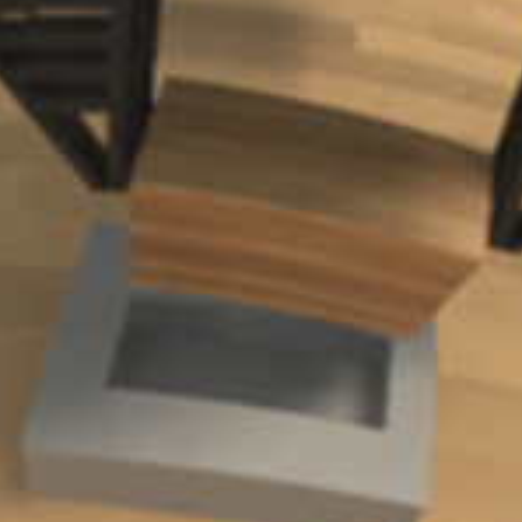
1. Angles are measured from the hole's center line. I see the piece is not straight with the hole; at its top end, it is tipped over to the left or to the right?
It is tipped to the right.
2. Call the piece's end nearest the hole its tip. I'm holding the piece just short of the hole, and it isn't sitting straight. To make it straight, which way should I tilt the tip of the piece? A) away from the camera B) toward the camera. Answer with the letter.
B
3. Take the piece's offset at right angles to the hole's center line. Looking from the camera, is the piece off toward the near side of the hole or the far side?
Far side
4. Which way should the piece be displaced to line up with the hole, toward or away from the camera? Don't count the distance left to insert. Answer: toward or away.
toward
